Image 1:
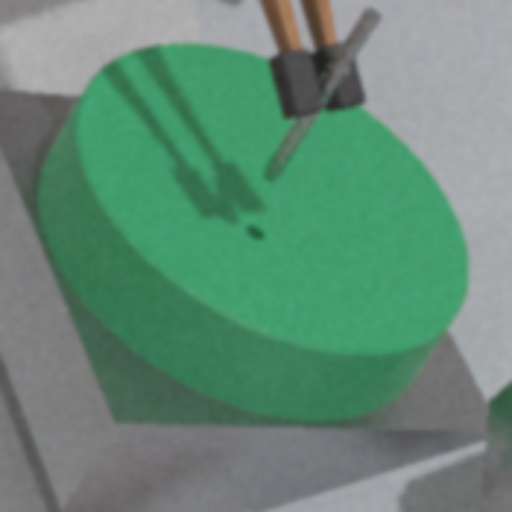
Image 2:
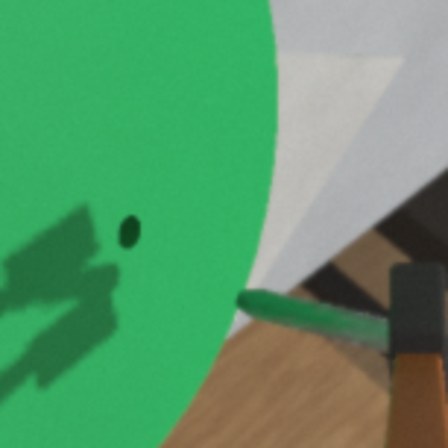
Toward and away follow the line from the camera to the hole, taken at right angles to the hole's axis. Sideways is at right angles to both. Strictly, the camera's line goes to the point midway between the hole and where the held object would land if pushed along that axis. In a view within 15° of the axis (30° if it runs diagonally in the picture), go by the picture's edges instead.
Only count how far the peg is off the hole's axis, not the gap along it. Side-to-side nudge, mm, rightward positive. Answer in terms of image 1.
4.1 mm

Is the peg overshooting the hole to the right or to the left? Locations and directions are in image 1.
left

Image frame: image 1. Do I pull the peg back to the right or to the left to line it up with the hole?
right

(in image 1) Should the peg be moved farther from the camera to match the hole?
Yes

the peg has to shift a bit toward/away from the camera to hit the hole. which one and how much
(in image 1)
away, 4.8 mm

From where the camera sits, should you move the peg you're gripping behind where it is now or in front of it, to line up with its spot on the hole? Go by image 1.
Behind
